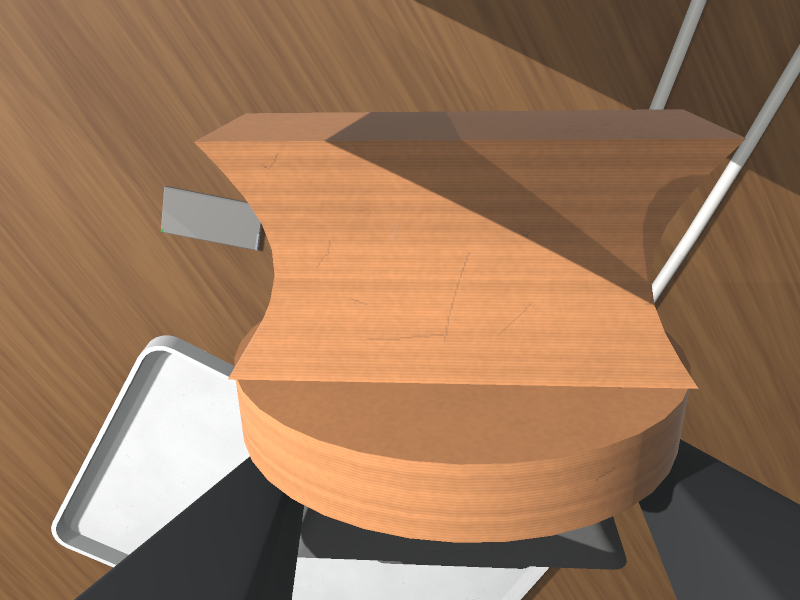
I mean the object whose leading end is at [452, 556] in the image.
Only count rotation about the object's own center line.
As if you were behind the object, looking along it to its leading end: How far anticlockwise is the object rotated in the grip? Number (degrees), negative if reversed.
-5
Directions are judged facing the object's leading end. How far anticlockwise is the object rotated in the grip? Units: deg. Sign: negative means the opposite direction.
5
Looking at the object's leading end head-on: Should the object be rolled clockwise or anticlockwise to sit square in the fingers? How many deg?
5° clockwise
